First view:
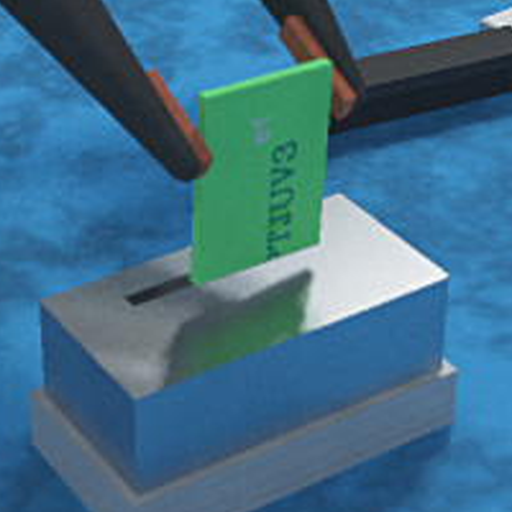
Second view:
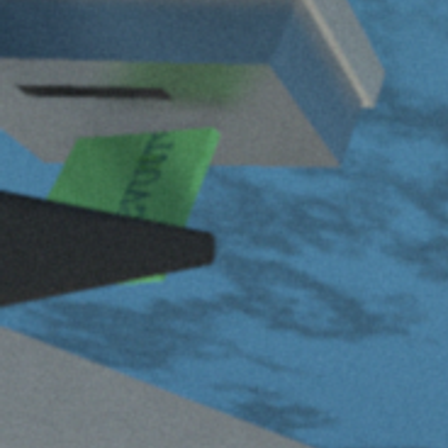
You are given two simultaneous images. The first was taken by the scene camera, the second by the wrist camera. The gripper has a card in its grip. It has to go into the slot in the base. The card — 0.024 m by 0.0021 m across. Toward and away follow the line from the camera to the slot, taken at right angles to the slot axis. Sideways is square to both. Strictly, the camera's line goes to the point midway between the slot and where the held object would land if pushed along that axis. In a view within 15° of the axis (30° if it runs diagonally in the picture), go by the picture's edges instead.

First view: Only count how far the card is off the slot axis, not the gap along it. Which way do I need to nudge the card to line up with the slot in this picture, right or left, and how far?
Left, 9.4 mm
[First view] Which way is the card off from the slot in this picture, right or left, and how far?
Right, 9.4 mm
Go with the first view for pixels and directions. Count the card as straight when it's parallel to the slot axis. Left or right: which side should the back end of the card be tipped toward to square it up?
Left
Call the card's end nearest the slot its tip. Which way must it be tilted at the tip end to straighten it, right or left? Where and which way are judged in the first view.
right
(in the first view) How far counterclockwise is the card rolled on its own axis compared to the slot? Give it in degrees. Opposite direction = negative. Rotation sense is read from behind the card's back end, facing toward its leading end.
4
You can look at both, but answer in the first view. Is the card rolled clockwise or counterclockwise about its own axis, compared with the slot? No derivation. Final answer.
Counterclockwise
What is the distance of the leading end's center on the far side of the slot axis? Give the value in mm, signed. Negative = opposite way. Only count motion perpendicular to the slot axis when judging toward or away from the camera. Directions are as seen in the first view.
-2.2
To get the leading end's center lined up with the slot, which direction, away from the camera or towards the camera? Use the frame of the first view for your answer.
Away
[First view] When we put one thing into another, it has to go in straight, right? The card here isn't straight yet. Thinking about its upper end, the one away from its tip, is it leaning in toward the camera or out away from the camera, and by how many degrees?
Out away from the camera, 4 degrees.
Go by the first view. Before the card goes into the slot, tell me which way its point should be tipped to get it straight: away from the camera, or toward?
Away
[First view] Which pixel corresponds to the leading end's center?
(255, 262)
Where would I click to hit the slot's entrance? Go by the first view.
(196, 277)
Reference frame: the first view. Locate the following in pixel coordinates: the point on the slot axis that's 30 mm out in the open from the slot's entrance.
(195, 112)
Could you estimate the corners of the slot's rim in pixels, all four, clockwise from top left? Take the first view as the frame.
(123, 297), (256, 248), (267, 257), (133, 306)
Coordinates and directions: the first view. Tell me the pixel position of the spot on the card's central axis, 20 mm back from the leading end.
(262, 148)
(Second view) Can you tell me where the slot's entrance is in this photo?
(95, 92)
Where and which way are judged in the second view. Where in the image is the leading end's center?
(150, 135)
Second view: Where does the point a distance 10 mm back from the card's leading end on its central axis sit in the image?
(131, 178)
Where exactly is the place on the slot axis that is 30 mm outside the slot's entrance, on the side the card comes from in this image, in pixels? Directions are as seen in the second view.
(12, 233)
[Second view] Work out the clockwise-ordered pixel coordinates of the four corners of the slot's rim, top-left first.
(13, 84), (163, 87), (173, 99), (27, 96)
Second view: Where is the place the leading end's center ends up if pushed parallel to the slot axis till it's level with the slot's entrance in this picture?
(159, 118)
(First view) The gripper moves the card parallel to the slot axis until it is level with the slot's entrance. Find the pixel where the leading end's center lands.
(255, 285)
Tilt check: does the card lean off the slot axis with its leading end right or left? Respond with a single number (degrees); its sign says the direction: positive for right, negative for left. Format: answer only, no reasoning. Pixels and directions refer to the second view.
-2
